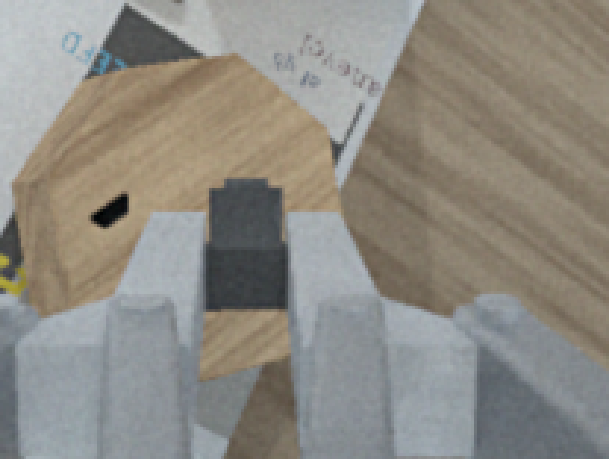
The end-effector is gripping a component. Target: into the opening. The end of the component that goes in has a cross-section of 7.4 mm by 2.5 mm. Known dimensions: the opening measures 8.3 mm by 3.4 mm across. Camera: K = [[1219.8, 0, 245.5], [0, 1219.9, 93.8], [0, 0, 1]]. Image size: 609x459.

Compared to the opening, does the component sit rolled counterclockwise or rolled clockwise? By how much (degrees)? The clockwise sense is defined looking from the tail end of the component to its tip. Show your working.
Across its tip, its midline runs from (228, 184) to (263, 183)
Matched to the opening, that would run from (230, 192) to (261, 175)
So it's rolled about 29° clockwise
=> Clockwise, 29 degrees
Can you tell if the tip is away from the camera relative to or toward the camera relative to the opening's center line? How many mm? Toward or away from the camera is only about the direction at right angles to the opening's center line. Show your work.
Tip at (246, 184), opening at (112, 212)
Gap along the axis ≈ 27.6 mm
Pushed straight in, it lands at (176, 189)
Its miss has a component of 65.3 px away from the camera
Scale that way ≈ 5.02 px/mm
Offset = 65.3 / 5.02 = 13.0 mm
=> Away, 13.0 mm
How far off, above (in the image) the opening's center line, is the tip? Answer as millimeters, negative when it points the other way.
3.3
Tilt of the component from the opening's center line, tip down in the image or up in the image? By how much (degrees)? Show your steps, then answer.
Tip at (246, 184)
30 mm back along its center line: (246, 240)
If it were straight, that would be at (343, 176)
The difference has a component of 57.7 px down in the image
At about 7.0 px/mm, that's 57.7 / 7.0 = 8.2 mm
Its tail end leans asin(8.2 / 30) = 16° that way, so its tip points up in the image
=> Up, 16 degrees
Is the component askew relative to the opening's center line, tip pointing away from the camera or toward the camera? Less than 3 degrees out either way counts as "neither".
Away
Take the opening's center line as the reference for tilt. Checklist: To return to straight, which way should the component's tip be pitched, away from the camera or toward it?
The tip should be pitched 29° toward the camera.
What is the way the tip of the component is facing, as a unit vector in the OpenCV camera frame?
[0.00, -0.20, 0.98]
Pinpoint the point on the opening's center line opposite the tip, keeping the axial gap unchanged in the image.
(176, 209)
